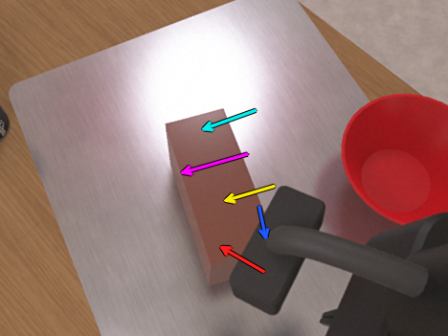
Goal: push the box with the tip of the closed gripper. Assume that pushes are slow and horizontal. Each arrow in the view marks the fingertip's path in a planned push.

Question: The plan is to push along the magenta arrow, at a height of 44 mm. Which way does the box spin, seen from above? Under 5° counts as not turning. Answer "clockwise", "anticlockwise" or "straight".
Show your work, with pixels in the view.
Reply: The push goes from (247, 154) to (182, 172).
In the view, it goes mostly left.
The center of mass is at (216, 199).
The push's line passes above the center of mass.
Pushing left, above the center of mass, turns it counterclockwise.
Answer: anticlockwise
